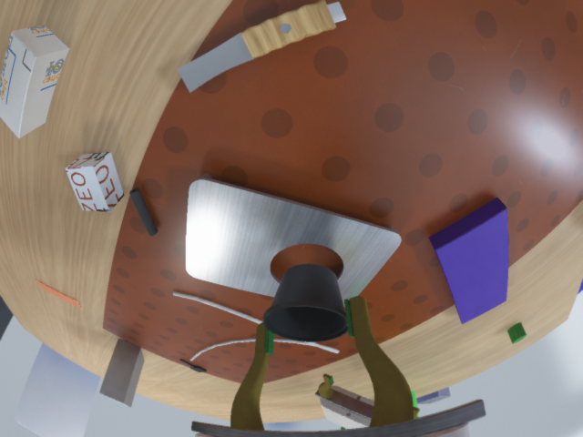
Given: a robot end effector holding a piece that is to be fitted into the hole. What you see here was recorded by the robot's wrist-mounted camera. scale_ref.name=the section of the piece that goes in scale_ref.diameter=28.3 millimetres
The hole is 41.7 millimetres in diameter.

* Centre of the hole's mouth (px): [306, 270]
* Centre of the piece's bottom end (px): [309, 280]
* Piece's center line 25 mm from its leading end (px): [306, 324]
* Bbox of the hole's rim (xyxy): [270, 243, 343, 291]
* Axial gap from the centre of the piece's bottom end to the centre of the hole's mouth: 11 mm
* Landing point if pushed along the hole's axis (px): [309, 264]
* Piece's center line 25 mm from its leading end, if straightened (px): [310, 323]
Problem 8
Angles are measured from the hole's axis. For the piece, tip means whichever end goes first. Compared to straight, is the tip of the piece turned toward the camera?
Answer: Yes
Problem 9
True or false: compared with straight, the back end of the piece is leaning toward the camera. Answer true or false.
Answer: false
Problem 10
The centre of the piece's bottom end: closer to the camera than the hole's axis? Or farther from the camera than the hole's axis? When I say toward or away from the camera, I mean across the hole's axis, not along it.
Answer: Closer
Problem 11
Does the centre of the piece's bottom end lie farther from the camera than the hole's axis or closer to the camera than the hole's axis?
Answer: Closer
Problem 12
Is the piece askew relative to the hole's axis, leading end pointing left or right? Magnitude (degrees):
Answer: Right, 4°
